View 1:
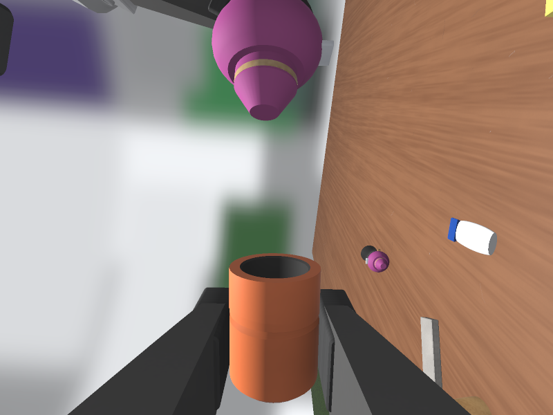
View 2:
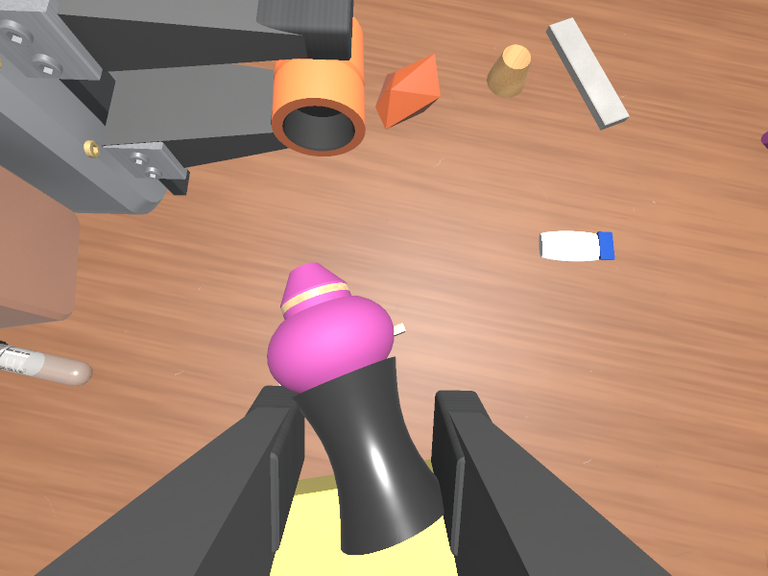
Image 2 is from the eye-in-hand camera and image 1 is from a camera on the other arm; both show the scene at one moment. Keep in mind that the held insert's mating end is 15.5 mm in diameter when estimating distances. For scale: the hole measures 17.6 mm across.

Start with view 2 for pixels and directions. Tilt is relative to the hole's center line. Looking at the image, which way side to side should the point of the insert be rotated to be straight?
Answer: Right
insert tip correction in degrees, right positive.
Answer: 20
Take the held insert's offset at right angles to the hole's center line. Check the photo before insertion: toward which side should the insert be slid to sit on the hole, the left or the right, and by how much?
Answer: The right, 2.9 mm
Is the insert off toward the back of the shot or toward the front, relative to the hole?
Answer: Toward the front
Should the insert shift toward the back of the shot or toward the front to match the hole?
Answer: Toward the back
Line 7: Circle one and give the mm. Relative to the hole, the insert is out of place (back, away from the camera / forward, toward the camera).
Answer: Forward, toward the camera, 2.7 mm
